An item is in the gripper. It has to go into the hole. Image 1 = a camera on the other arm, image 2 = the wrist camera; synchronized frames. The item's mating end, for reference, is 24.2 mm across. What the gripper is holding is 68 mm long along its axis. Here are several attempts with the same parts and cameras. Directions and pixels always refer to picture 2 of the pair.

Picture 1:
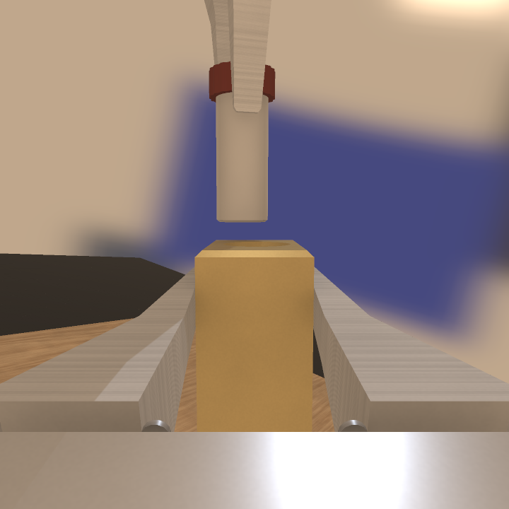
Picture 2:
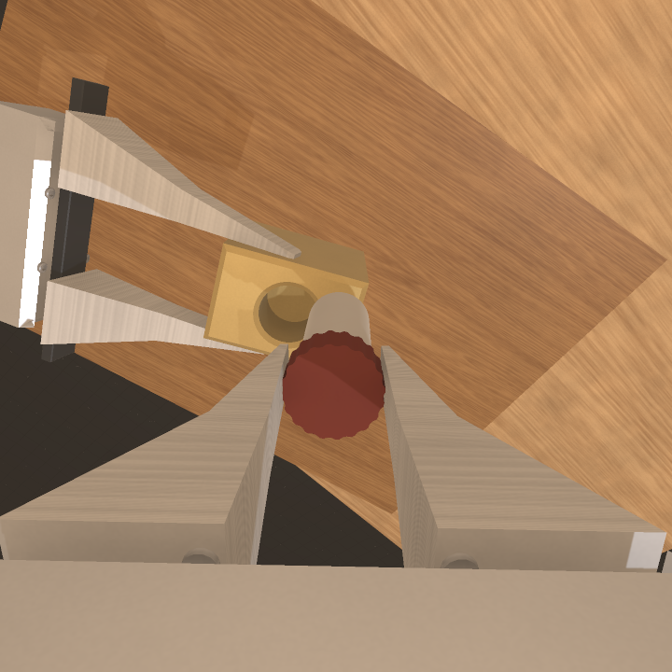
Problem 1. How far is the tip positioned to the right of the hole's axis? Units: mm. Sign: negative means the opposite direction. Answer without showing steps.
+20.9
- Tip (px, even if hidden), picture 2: (338, 320)
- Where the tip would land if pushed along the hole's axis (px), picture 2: (339, 313)
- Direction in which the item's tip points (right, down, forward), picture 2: [0.03, -0.33, 0.94]

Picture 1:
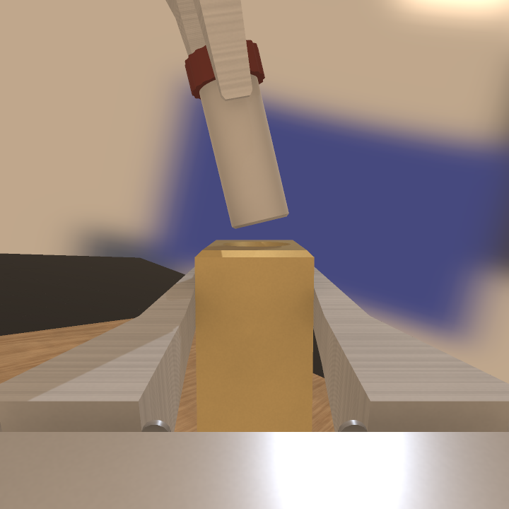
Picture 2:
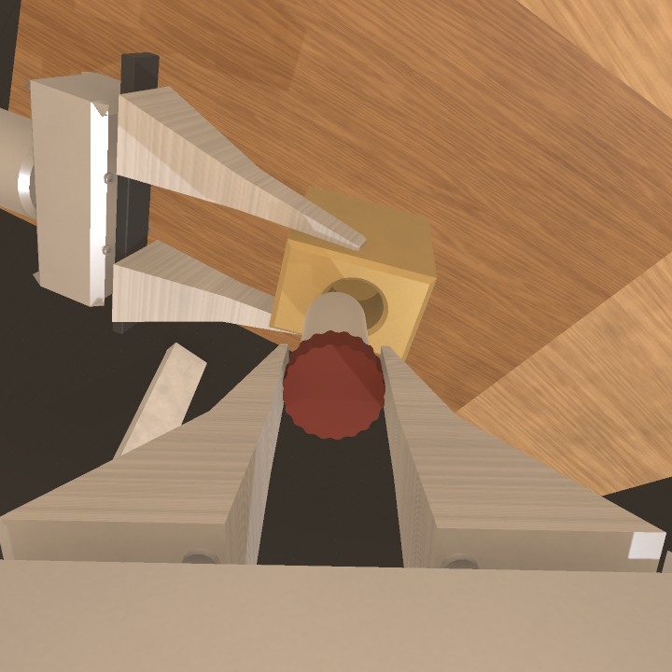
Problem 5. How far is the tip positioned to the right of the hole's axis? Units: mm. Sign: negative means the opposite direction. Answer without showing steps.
-6.4
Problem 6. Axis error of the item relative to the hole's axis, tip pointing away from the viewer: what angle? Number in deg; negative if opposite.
+13.2
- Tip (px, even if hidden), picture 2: (335, 320)
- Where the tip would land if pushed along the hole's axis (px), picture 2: (337, 308)
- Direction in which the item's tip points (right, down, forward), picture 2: [0.01, -0.33, 0.94]

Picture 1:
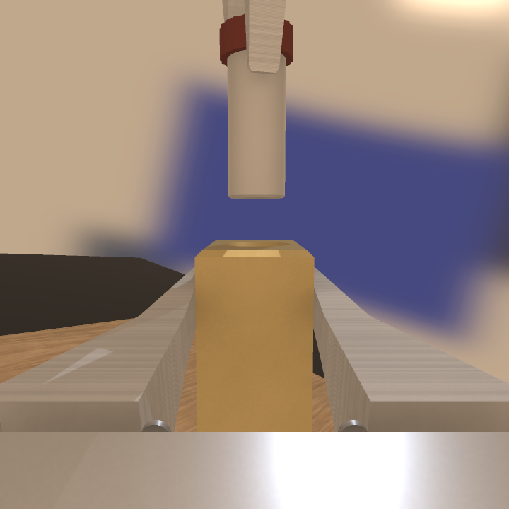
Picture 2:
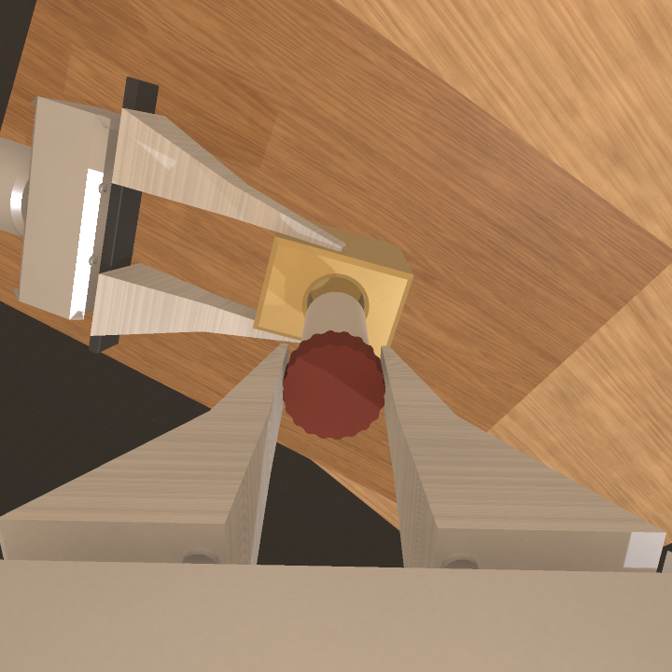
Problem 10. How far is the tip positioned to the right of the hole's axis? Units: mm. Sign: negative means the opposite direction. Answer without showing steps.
0.0
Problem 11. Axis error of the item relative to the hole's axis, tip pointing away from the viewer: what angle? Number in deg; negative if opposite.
0.0
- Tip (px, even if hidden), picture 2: (335, 320)
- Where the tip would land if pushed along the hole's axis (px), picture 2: (335, 306)
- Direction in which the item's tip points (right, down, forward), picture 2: [0.01, -0.33, 0.94]

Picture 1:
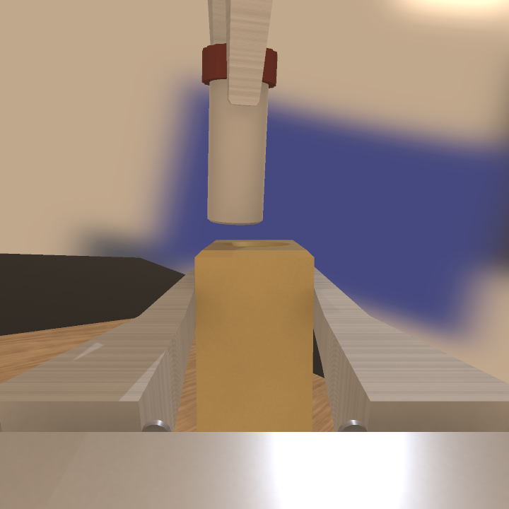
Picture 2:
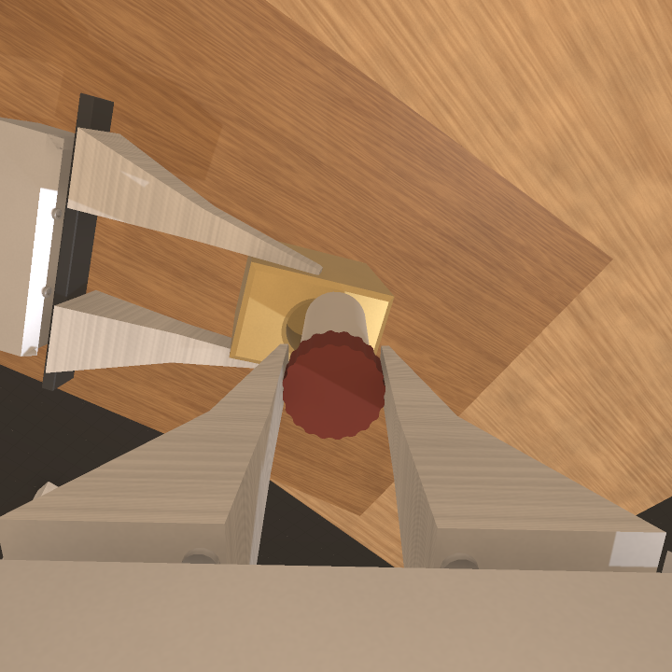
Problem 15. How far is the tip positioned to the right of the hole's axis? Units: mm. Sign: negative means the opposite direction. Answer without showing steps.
+9.0
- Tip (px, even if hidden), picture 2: (335, 320)
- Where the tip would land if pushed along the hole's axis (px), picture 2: (332, 313)
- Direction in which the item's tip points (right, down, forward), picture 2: [0.01, -0.33, 0.94]

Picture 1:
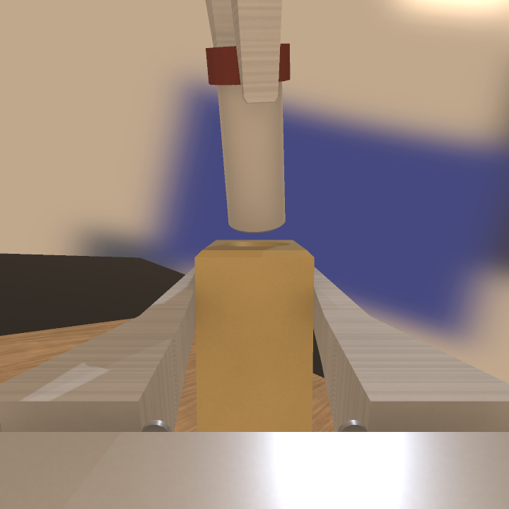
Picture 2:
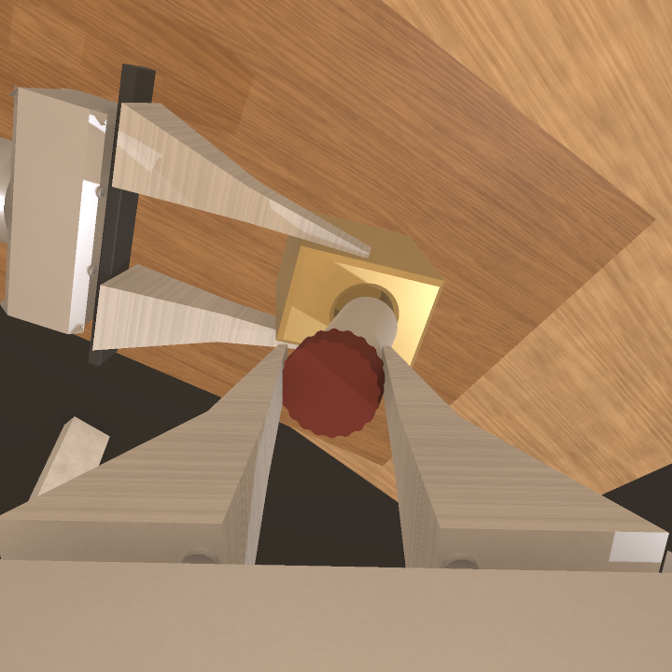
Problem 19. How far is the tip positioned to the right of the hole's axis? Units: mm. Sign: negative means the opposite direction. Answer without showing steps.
-0.1
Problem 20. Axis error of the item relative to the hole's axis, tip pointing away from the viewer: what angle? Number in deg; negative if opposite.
+14.1
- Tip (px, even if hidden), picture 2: (367, 325)
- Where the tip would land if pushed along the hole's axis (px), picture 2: (364, 316)
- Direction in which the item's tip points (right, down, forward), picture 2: [0.22, -0.29, 0.93]

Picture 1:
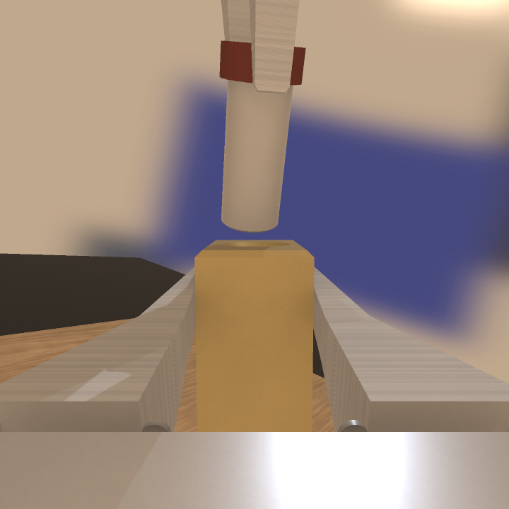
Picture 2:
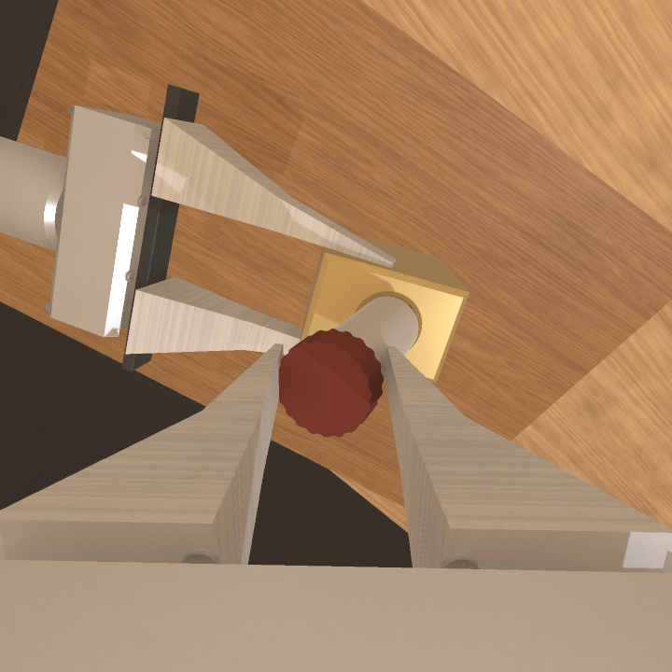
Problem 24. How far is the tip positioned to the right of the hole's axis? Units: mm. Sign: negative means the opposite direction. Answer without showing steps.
+0.9
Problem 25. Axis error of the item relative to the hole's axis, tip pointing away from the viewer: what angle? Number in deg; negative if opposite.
+7.1
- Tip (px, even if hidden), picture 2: (389, 325)
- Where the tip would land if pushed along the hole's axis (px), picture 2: (387, 318)
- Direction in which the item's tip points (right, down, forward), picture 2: [0.37, -0.29, 0.88]
